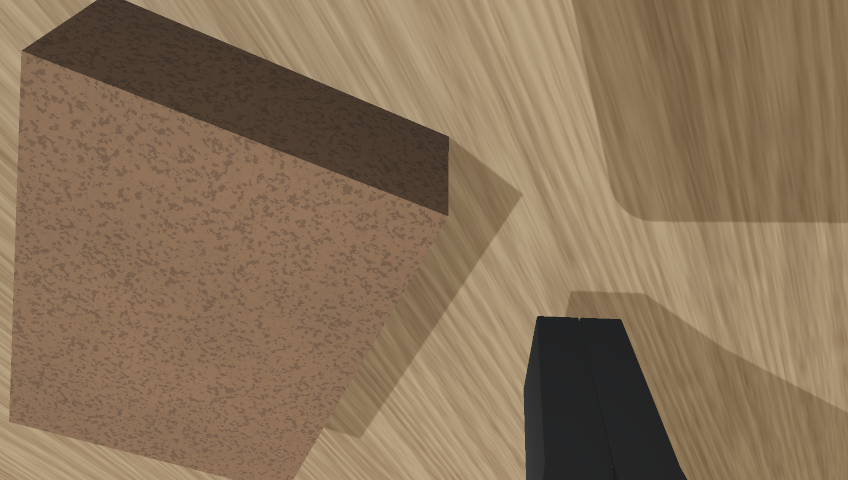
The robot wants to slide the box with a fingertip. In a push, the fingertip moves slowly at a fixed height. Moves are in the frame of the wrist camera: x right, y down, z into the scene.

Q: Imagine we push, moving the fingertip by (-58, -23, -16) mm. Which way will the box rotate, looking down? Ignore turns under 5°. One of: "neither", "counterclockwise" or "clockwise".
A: counterclockwise

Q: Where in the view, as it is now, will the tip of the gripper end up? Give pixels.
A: (231, 229)

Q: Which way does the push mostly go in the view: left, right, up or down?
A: left

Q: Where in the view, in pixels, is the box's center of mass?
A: (213, 289)
